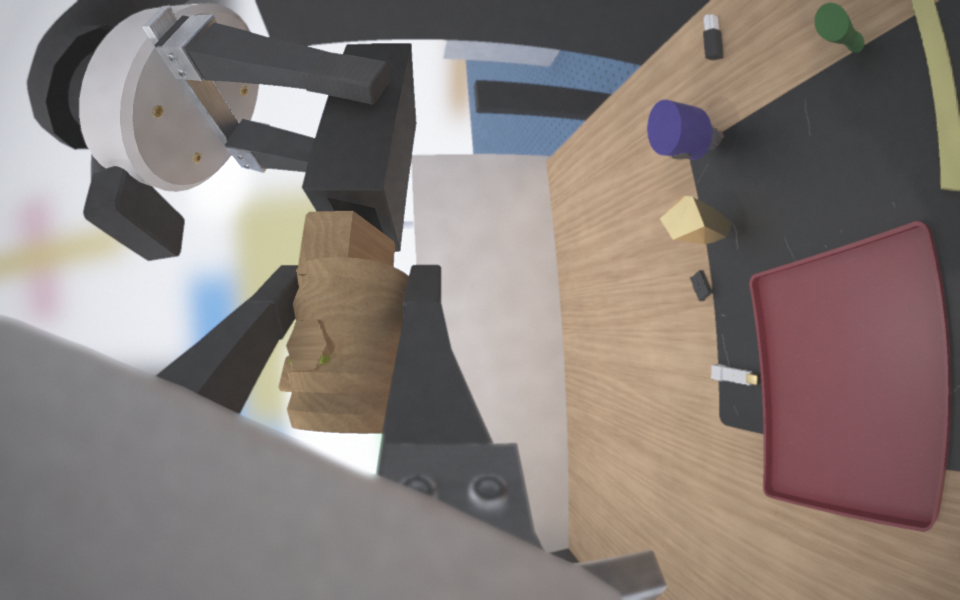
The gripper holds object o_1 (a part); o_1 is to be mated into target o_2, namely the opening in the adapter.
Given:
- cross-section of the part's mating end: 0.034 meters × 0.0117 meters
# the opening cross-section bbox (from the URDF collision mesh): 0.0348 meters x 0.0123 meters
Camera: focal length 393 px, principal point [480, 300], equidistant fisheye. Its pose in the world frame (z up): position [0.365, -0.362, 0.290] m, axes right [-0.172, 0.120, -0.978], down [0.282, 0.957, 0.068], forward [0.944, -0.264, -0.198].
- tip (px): [359, 230]
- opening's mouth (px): [361, 225]
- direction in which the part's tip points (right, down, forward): [-0.02, -0.97, 0.26]
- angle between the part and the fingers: 48°
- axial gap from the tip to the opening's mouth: 3.0 mm
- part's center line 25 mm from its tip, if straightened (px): [348, 314]
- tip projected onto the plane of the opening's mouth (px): [360, 221]

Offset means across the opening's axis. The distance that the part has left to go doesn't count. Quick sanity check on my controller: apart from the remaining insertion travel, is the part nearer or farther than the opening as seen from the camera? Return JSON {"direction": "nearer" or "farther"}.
{"direction": "nearer"}

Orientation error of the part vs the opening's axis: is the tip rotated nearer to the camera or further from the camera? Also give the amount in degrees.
further, 1°

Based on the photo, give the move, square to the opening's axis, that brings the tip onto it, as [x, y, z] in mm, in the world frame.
[3.0, -0.1, 0.1]

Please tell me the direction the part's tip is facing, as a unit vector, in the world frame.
[-0.03, -0.99, -0.10]

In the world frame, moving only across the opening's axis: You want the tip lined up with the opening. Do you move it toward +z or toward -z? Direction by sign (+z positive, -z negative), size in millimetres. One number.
0.1

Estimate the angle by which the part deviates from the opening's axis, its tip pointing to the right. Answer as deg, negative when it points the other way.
-2

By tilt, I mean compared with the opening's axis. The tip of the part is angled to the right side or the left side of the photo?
It is angled to the left side.

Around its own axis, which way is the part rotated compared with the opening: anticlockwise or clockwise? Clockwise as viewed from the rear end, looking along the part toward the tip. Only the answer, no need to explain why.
anticlockwise

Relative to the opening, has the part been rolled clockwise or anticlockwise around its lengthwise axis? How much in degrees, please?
anticlockwise, 23°
